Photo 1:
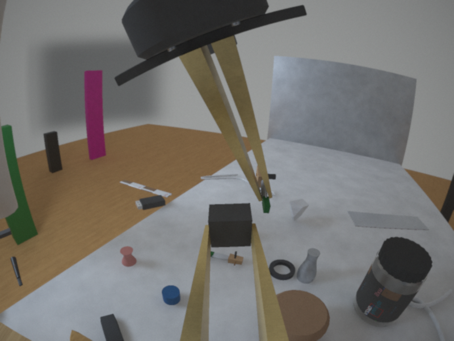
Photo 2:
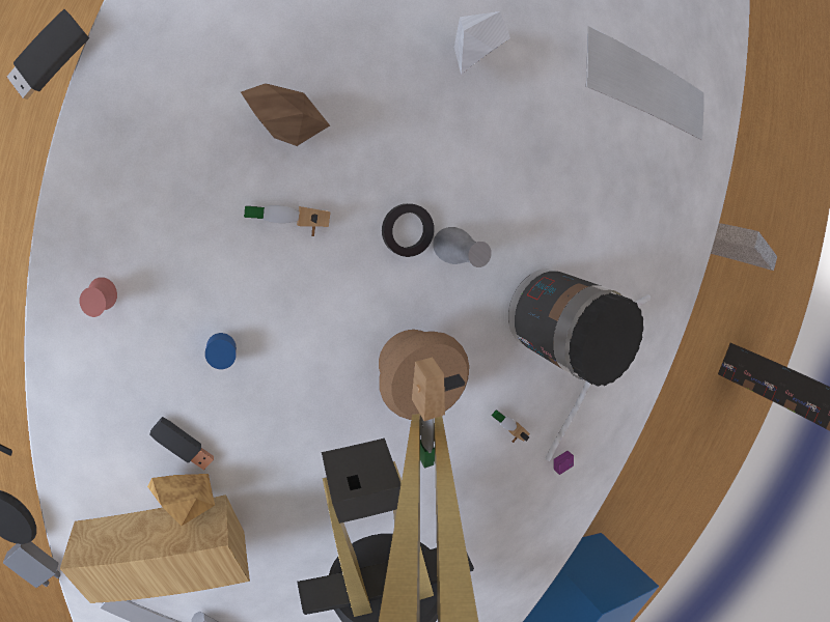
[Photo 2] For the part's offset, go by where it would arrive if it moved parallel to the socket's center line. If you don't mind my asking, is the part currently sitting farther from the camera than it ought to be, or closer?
farther
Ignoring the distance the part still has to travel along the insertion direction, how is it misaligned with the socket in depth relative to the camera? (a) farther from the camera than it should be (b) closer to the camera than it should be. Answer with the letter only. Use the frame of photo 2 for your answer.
a
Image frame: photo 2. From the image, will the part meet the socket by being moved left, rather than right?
Yes
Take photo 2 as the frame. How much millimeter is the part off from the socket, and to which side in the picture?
28.2 mm to the right
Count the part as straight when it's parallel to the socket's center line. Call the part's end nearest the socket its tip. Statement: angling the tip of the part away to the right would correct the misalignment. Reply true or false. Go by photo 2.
true
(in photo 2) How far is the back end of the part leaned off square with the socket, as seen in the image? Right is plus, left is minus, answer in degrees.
2°
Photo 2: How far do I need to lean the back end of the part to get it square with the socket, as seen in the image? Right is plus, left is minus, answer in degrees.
-2°
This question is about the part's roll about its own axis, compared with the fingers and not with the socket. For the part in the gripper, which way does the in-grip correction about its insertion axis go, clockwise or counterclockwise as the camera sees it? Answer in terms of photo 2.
clockwise
